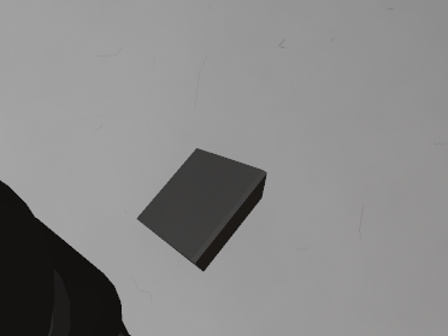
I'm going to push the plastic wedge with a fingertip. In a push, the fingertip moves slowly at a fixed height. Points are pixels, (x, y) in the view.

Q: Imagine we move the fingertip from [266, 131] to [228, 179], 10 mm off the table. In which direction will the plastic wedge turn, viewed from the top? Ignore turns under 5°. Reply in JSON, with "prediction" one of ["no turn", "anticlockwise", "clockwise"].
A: {"prediction": "no turn"}
